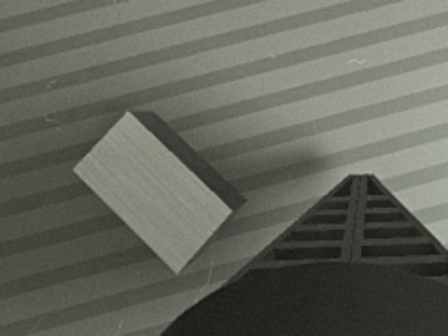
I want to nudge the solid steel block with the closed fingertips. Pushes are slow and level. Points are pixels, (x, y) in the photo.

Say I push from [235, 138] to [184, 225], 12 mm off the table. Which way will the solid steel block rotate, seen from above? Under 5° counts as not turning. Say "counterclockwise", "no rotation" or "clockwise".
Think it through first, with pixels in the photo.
In the photo, it goes mostly down.
The center of mass is at [164, 186]. Projected to the push's height, it's at [159, 187].
The push's line passes right of the center of mass.
Pushing down, right of the center of mass, turns it clockwise.
Answer: clockwise
